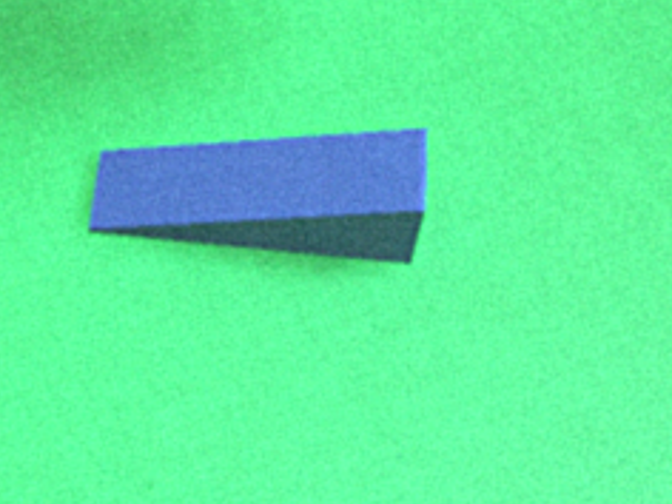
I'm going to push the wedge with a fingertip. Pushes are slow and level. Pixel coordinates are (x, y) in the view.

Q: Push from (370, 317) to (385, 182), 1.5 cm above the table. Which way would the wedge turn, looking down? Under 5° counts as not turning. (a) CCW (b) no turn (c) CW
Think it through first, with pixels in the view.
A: In the view, it goes mostly up.
The center of mass is at (300, 194). Projected to the push's height, it's at (300, 188).
The push's line passes right of the center of mass.
Pushing up, right of the center of mass, turns it counterclockwise.
Answer: a
